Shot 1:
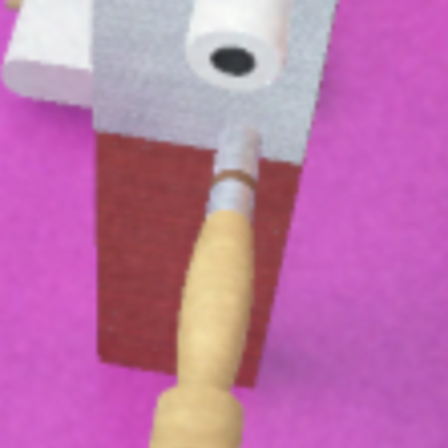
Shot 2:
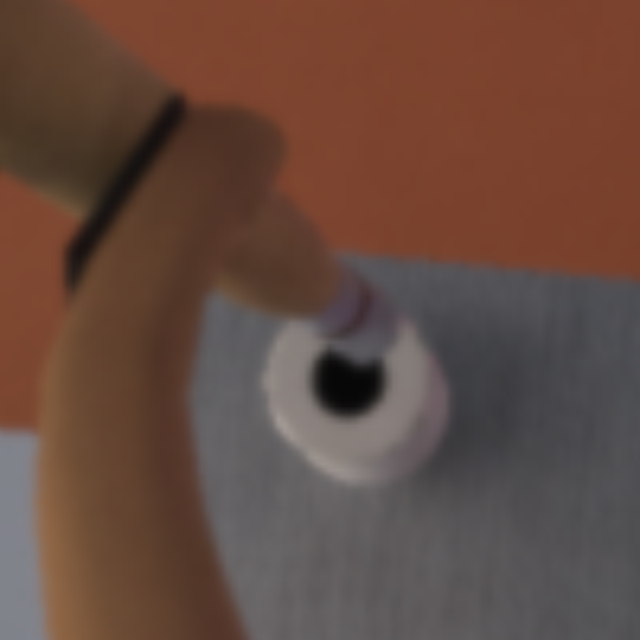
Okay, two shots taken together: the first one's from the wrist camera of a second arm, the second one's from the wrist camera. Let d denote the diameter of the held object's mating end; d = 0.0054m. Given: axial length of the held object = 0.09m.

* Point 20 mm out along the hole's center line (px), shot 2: x=311, y=336
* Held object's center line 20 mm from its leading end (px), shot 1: x=223, y=257
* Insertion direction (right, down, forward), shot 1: [0.16, -0.78, 0.60]
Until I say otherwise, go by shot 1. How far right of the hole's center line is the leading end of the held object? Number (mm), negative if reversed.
2.7
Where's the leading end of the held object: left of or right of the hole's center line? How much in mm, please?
2.7 mm right
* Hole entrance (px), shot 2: x=348, y=379
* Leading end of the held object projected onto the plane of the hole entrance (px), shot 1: x=251, y=76
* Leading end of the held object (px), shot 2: x=367, y=326
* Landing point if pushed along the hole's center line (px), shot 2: x=384, y=349
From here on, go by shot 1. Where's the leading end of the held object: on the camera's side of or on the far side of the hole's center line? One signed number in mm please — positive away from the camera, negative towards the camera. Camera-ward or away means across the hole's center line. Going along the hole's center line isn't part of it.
2.4
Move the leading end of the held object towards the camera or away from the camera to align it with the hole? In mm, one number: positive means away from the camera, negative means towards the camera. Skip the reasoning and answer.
-2.4
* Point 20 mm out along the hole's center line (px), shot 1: x=209, y=188
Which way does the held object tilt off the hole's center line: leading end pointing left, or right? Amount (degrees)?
1 deg left
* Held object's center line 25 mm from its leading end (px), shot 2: x=254, y=246
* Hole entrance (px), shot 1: x=233, y=61
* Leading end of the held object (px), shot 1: x=240, y=139
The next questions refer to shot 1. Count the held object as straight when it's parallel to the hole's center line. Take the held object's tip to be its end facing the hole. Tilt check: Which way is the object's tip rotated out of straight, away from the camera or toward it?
The tip is rotated 11° away from the camera.
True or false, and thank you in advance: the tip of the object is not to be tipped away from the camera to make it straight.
True
